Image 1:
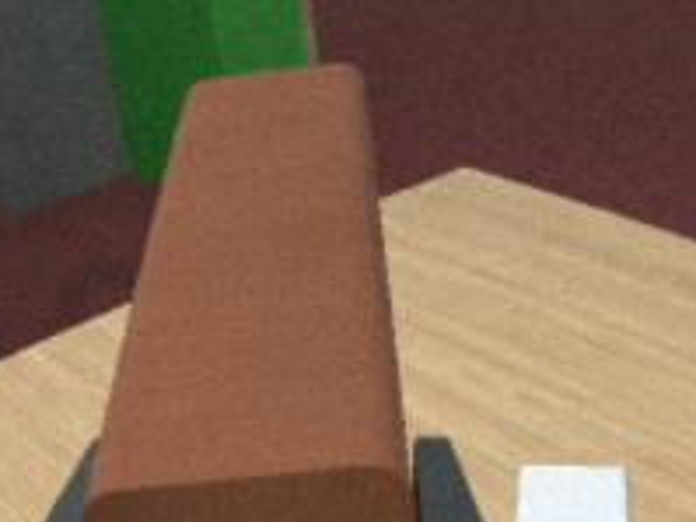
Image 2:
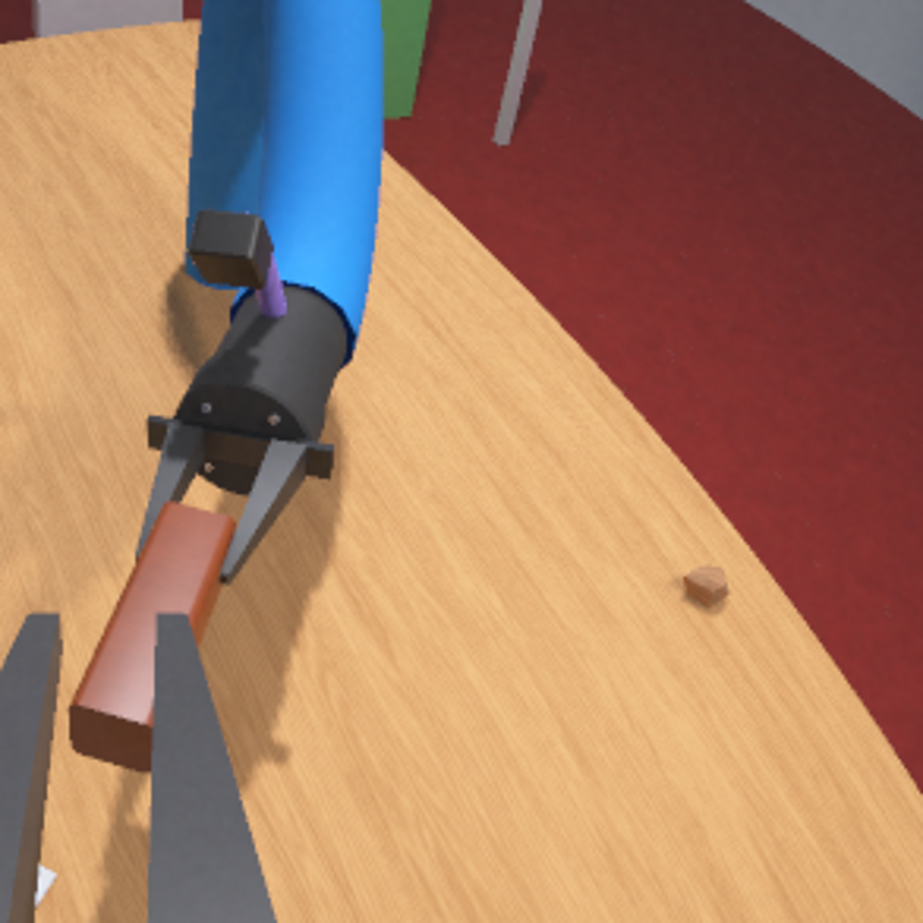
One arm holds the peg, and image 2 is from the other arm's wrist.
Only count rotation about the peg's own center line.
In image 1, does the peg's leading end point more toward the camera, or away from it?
Away
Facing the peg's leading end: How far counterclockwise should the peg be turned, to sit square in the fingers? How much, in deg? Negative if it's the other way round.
6.2
